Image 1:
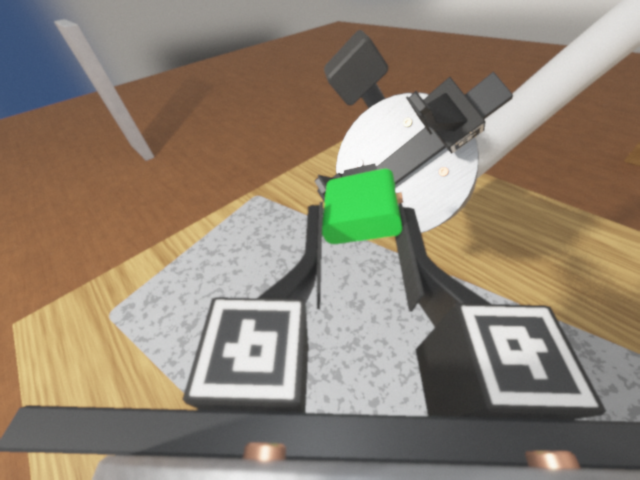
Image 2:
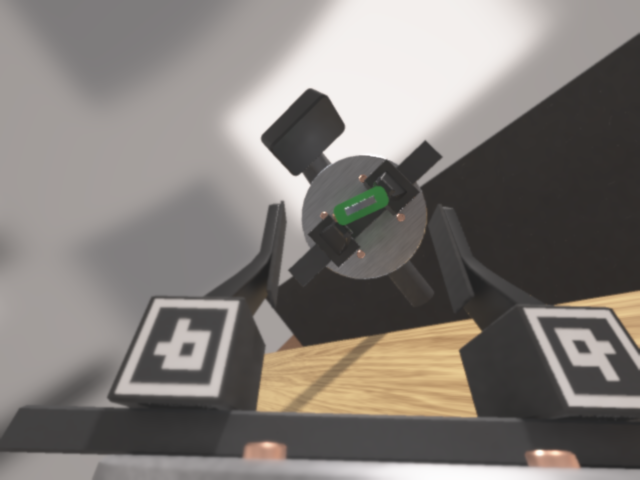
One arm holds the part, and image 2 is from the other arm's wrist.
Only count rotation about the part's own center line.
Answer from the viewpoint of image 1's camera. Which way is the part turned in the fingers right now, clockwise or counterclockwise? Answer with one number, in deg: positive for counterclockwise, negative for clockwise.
19
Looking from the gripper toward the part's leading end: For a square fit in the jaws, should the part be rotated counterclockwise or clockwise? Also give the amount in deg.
19 degrees clockwise
